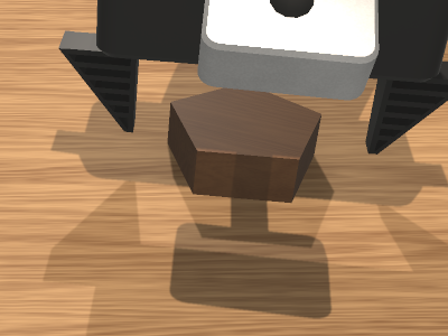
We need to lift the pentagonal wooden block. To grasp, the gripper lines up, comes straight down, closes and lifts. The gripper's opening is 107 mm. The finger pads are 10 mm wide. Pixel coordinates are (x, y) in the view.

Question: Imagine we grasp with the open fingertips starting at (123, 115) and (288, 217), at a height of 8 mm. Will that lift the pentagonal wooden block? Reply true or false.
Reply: false
